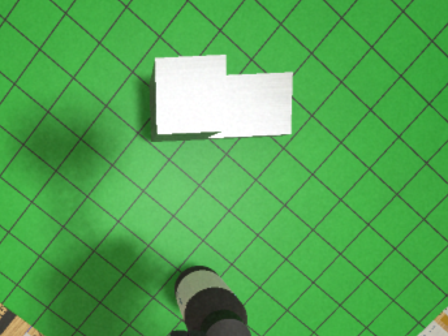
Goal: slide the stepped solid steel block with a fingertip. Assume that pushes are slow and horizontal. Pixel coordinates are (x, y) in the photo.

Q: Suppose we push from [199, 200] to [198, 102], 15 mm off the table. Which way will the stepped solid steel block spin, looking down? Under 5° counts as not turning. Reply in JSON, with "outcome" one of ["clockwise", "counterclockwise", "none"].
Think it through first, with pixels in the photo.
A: In the photo, it goes mostly up.
The center of mass is at [202, 105]. Projected to the push's height, it's at [199, 108].
The push's line passes through the center of mass.
Pushing up, through the center of mass, slides it with almost no turn.
Answer: {"outcome": "none"}
